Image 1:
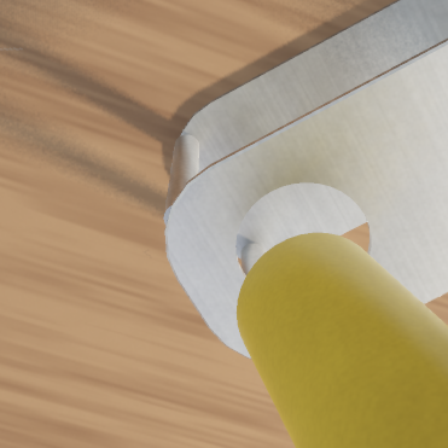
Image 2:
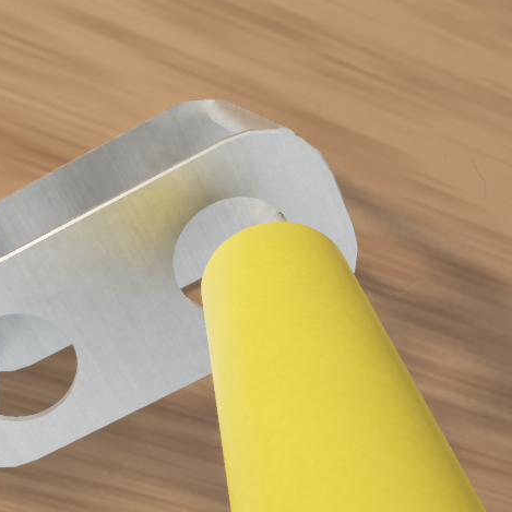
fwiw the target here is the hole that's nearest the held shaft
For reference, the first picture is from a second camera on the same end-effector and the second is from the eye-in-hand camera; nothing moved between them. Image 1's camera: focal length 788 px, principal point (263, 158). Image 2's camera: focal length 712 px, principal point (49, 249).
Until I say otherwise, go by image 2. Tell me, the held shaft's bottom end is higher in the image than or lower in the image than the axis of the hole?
Higher
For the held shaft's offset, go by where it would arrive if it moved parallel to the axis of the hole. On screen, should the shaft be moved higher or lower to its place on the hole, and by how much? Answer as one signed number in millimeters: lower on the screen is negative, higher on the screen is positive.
-1 mm
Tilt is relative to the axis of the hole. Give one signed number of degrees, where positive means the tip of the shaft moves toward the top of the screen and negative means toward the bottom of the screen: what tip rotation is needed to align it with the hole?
-6
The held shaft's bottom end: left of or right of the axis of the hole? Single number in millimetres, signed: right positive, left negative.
1
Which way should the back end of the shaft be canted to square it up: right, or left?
It should be canted right.
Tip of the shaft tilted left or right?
Right
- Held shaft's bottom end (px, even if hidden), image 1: (307, 300)
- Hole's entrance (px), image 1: (303, 246)
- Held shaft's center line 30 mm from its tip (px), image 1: (390, 409)
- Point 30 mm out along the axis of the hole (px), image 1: (330, 353)
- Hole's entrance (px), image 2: (235, 257)
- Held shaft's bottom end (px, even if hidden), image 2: (272, 281)
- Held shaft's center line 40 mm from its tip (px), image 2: (333, 466)
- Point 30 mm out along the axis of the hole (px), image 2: (305, 335)
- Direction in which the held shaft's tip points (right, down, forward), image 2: [0.12, -0.43, 0.89]
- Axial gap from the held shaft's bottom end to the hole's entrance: 14 mm
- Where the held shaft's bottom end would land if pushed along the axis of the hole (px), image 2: (242, 249)
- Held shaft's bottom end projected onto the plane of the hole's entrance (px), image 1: (297, 254)
